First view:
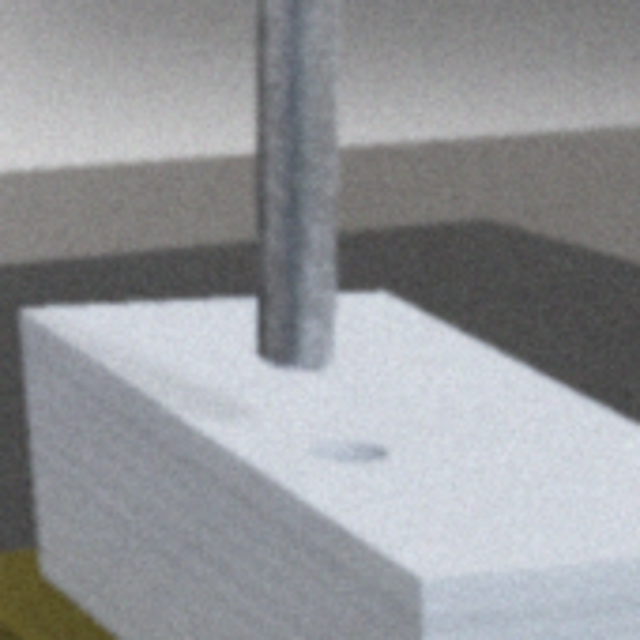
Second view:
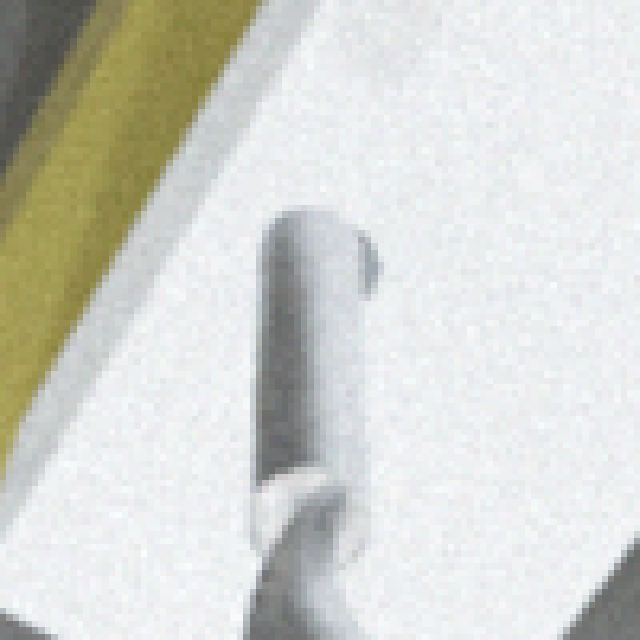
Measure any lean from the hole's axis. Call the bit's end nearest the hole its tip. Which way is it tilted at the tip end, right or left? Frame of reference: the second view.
left
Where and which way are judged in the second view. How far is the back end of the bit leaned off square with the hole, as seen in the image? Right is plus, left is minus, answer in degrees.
2°
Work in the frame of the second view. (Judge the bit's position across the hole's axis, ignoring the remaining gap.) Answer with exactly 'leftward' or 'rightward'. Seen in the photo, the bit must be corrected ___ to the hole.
rightward
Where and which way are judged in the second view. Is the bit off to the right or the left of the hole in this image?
The left
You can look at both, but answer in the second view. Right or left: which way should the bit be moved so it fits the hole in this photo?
right
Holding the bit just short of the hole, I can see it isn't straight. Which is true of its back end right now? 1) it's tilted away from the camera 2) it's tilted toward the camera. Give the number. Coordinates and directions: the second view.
1
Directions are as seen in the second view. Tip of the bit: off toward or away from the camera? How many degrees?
Toward, 2°
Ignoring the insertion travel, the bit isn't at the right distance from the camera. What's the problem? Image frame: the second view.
It's too close to the camera.
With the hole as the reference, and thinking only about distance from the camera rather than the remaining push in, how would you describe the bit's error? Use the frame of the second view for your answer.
Closer to the camera than the target
